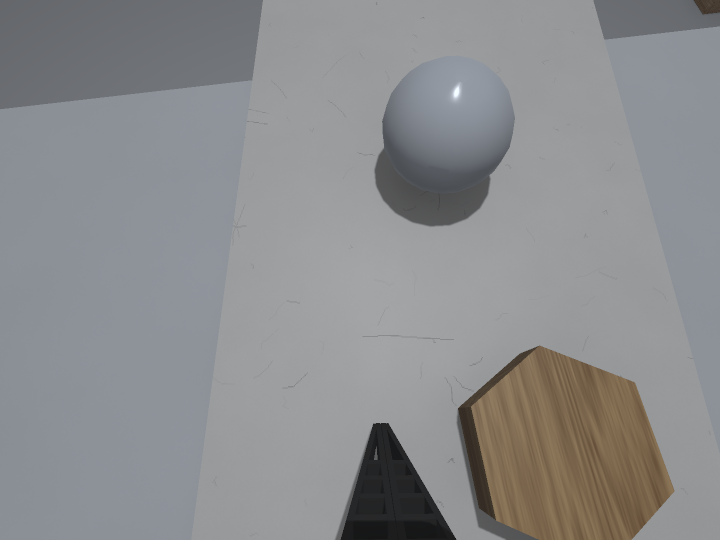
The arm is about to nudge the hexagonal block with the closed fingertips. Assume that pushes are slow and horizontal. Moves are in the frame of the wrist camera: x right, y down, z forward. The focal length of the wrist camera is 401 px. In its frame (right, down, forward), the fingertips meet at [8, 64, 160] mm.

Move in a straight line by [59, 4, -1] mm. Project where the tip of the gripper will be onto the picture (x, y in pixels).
[529, 442]

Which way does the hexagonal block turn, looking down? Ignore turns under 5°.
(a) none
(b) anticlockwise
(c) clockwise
a

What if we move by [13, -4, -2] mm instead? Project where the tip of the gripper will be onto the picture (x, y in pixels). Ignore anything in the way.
[413, 422]

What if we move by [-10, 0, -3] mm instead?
[355, 433]
